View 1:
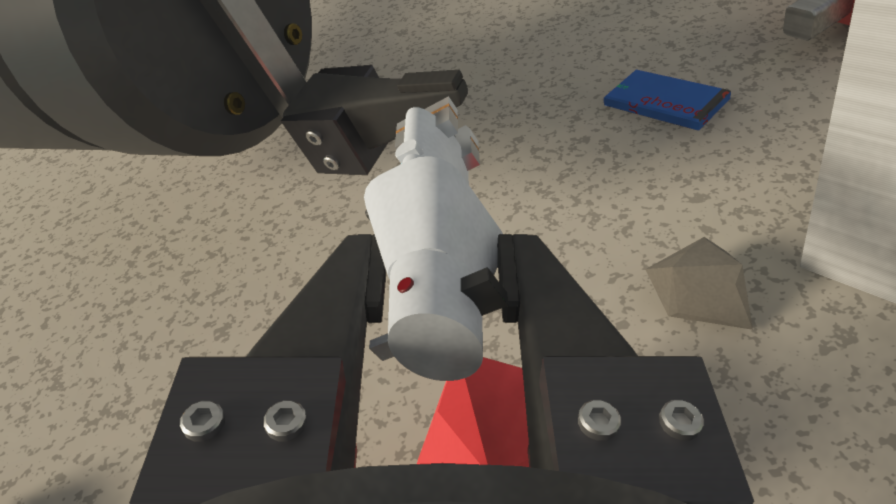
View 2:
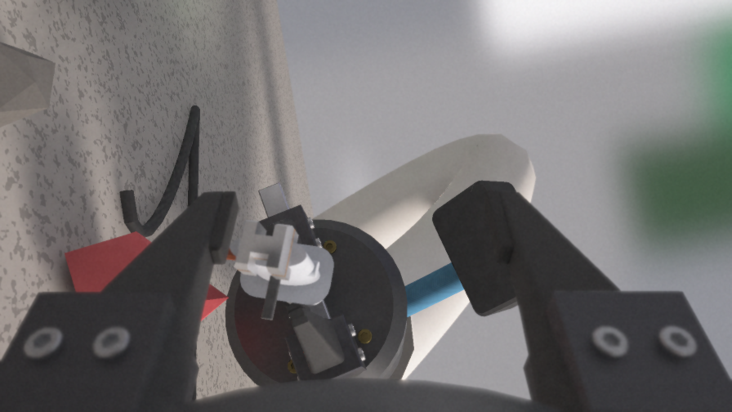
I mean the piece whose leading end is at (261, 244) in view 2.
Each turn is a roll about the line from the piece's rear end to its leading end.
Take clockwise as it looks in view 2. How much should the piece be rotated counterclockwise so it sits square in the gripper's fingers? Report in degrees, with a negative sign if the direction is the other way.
+31
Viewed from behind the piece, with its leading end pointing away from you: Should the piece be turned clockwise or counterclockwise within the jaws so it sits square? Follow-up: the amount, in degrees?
31 degrees clockwise
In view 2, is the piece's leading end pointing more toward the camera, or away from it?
toward
